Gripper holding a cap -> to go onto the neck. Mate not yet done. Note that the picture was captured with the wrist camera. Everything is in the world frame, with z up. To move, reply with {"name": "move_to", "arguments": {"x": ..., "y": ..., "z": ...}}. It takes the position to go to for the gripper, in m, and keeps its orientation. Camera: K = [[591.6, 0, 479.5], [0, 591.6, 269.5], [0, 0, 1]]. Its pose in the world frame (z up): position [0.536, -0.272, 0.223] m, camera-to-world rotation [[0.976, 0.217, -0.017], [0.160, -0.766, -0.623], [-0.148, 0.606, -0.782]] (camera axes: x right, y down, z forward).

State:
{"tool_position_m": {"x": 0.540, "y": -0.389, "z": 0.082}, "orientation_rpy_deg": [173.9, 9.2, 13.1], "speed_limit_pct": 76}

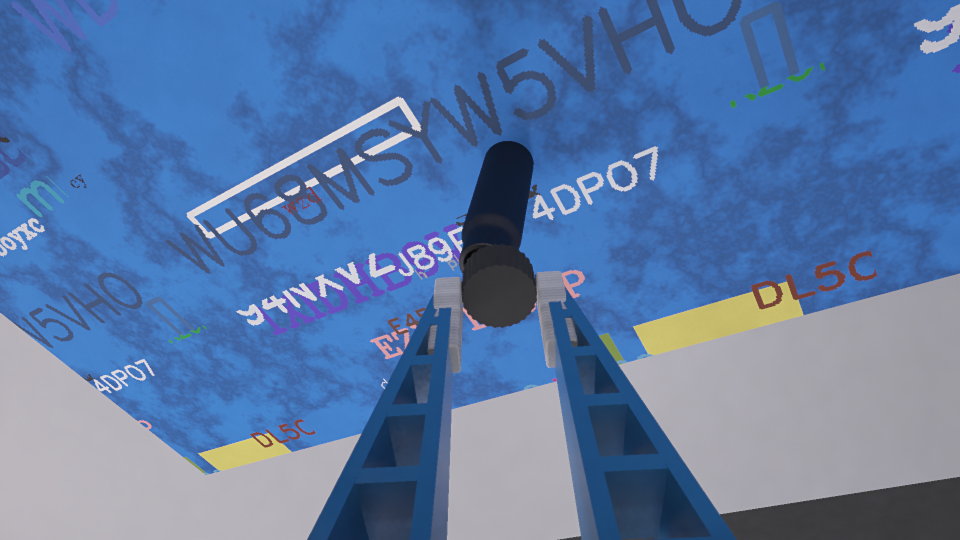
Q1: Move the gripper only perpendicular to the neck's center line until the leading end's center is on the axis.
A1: {"name": "move_to", "arguments": {"x": 0.535, "y": -0.390, "z": 0.082}}
